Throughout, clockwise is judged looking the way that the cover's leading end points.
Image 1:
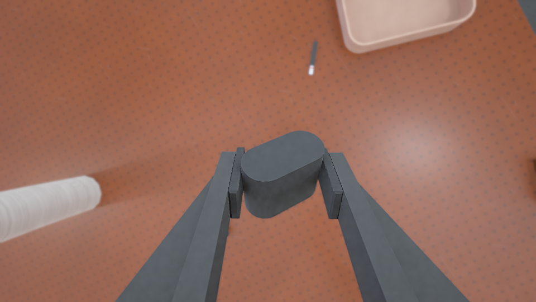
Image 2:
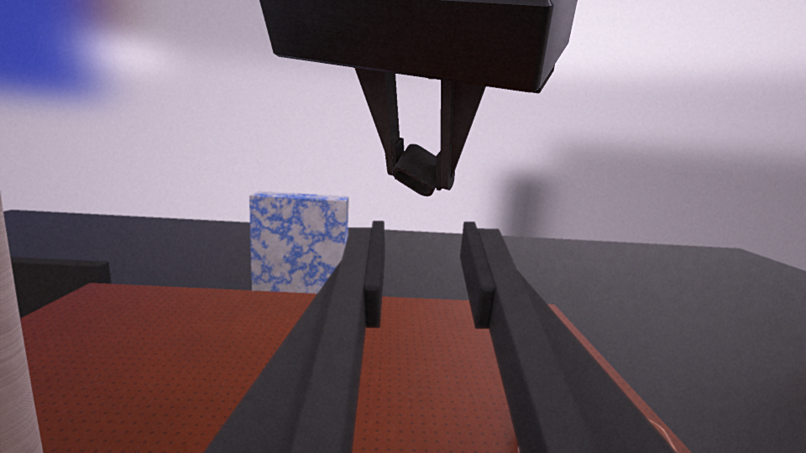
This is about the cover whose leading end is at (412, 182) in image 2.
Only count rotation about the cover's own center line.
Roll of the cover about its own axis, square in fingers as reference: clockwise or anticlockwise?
Anticlockwise
